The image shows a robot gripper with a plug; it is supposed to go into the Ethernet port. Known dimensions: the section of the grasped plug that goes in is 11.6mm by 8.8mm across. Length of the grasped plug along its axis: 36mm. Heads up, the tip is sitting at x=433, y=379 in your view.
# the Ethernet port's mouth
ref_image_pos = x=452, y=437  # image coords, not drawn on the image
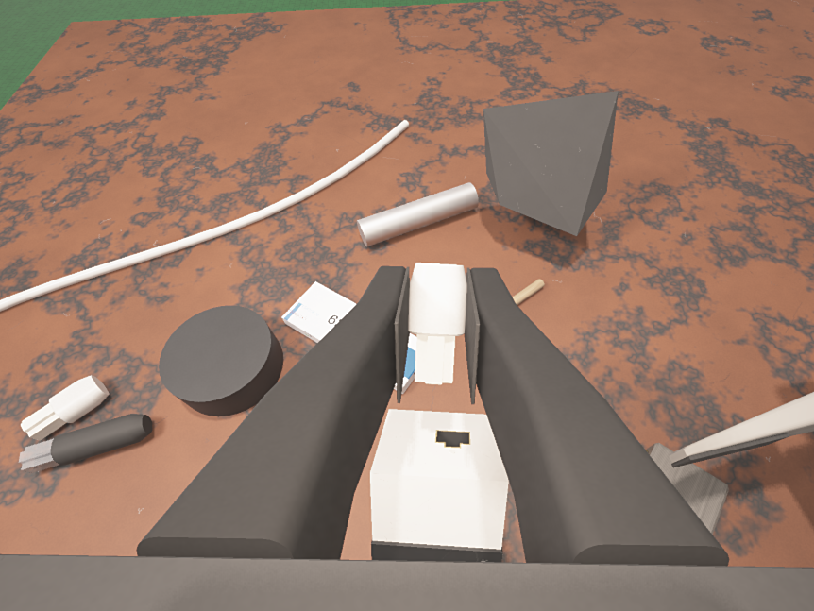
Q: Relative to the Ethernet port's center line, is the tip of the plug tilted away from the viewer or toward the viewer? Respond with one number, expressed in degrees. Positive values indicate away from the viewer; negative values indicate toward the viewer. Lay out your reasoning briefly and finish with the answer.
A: If it were straight, the plug would be seen about 61° from end-on
It's seen about 75° from end-on
Its rear end leans 75 - 61 = 14° away from the viewer, so its tip points toward the viewer
Answer: -14
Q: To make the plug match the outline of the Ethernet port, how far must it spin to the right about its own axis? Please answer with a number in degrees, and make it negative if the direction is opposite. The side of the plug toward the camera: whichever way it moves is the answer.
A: -3
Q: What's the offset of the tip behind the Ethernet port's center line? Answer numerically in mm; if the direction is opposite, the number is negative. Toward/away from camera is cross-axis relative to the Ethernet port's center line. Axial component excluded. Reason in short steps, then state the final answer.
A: Tip at x=433, y=379, Ethernet port at x=452, y=437
Gap along the axis ≈ 29.2 mm
Pushed straight in, it lands at x=431, y=455
Its miss has a component of 19.5 px toward the viewer
Scale that way ≈ 1.81 px/mm
Offset = 19.5 / 1.81 = 10.8 mm
Answer: -10.8
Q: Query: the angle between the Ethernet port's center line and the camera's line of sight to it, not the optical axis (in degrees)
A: 54
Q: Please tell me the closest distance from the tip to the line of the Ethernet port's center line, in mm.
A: 12.9
